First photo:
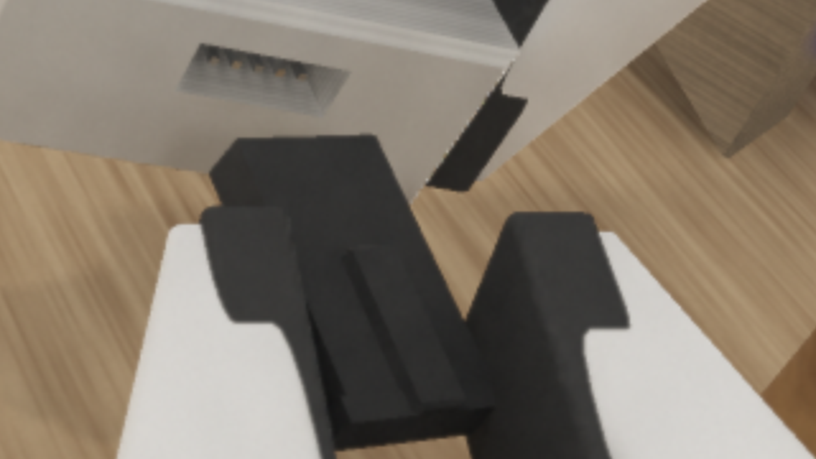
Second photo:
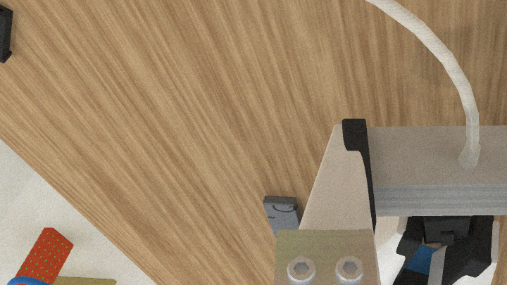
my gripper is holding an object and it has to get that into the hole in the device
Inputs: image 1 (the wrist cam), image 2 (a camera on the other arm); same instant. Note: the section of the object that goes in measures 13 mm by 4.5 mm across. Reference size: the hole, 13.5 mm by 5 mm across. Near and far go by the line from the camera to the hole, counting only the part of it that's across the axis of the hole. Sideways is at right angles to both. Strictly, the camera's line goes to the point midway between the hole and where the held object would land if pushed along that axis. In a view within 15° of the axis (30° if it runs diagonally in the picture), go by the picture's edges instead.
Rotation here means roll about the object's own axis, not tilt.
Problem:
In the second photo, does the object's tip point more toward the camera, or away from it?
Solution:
Toward
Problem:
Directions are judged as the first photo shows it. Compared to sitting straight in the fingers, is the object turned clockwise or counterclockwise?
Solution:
Clockwise
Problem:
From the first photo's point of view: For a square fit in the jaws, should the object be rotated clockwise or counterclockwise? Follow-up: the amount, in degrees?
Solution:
19.0 deg counterclockwise
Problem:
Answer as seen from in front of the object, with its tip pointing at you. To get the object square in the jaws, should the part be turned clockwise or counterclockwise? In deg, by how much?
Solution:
19.0 deg clockwise
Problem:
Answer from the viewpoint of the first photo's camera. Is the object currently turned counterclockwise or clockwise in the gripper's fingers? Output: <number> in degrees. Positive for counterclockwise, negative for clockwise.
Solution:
-19.0
